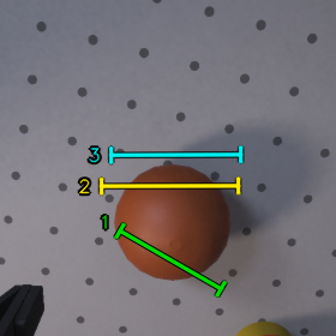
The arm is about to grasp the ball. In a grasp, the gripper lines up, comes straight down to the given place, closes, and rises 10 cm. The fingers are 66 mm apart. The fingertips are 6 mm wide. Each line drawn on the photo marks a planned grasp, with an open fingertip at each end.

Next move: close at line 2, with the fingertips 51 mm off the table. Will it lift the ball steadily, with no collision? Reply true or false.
false
